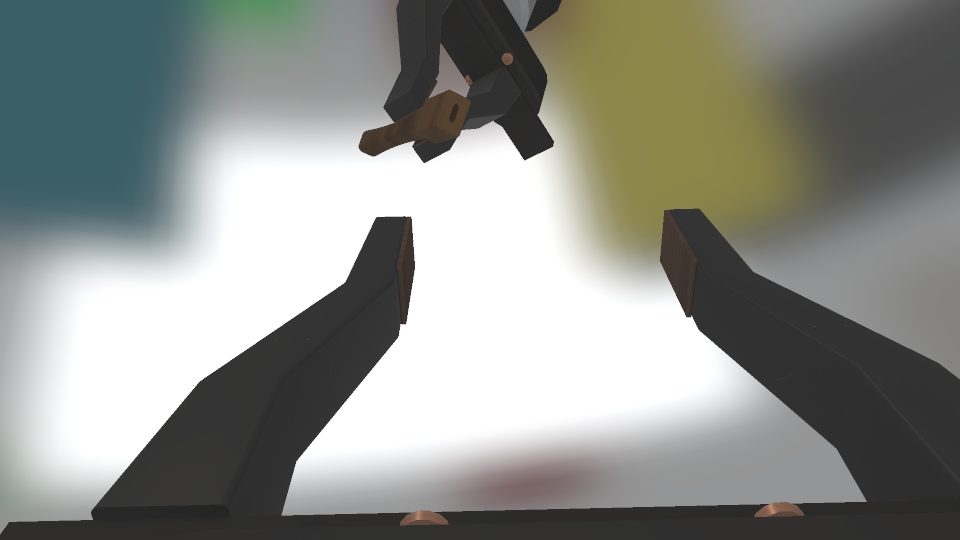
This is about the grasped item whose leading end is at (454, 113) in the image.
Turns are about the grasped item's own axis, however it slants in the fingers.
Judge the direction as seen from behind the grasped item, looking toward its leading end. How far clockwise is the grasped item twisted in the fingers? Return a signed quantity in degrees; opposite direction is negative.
28
